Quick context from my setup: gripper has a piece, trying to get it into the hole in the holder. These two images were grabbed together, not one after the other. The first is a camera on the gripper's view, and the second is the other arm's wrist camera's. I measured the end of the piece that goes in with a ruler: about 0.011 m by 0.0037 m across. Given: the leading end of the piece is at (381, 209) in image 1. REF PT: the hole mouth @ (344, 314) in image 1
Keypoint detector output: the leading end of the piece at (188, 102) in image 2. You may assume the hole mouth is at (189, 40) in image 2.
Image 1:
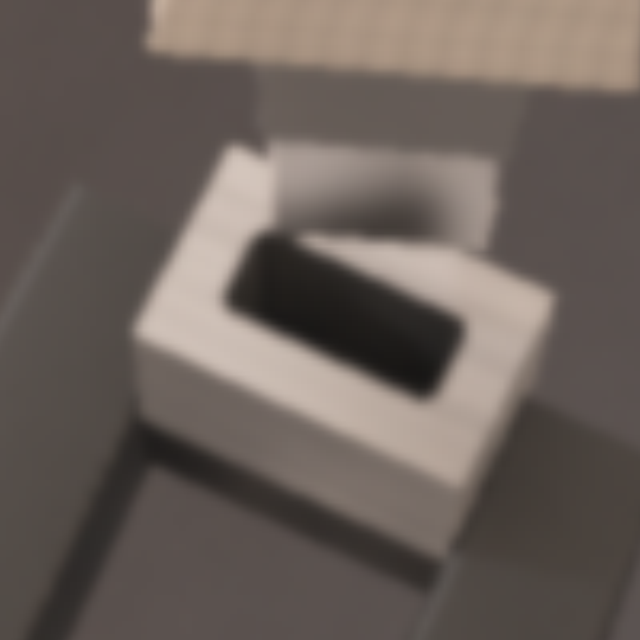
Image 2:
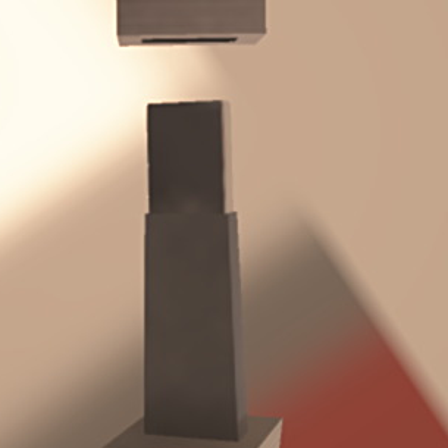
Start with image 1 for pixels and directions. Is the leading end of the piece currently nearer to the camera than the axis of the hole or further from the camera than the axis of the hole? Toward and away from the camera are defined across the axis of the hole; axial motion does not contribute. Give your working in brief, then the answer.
Image 1: tip at (381, 209), hole at (344, 314)
Image 2: tip at (188, 102), hole at (189, 40)
Let g be the gap along the axis, d the offset away from image 1's camera, and s the offset to the right in image 1
s ≈ 1.4 mm
In image 1 it looks 5.4 mm out along the axis: 0.3 g + 0.95 d - 0.01 s = 5.4
In image 2 it looks 8.2 mm out along the axis: 0.99 g + 0.12 d + 0.04 s = 8.2
Solving: g = 7.8 mm, d = 3.2 mm
Final answer: further

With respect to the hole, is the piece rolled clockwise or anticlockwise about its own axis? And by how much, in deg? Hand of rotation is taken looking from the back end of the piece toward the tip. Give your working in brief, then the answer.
Across its tip, its midline runs from (277, 201) to (484, 218)
Matched to the hole, that would run from (287, 166) to (475, 253)
So it's rolled about 21° anticlockwise
Final answer: 21° anticlockwise

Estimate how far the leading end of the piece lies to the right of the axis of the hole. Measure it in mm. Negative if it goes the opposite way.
1.4
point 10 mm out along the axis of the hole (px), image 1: (349, 253)
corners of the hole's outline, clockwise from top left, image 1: (258, 220), (475, 321), (431, 409), (213, 306)
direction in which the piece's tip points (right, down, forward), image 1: [-0.02, 0.29, 0.96]
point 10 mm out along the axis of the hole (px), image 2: (190, 117)
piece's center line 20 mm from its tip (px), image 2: (191, 251)
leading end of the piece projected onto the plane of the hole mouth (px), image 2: (186, 43)
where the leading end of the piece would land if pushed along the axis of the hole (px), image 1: (376, 258)
